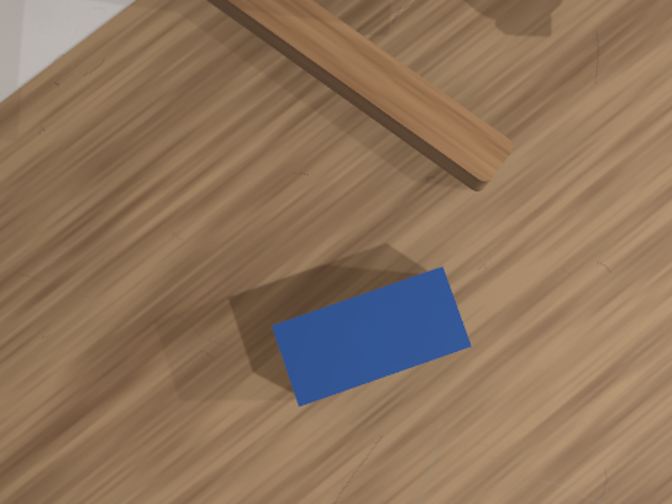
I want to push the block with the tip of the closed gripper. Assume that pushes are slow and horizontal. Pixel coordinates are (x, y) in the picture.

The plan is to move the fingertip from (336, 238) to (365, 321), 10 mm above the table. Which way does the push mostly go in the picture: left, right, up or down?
down

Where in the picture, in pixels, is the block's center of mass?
(371, 336)

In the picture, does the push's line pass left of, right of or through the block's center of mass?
Through it

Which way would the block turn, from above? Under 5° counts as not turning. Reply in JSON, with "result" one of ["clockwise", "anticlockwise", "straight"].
{"result": "straight"}
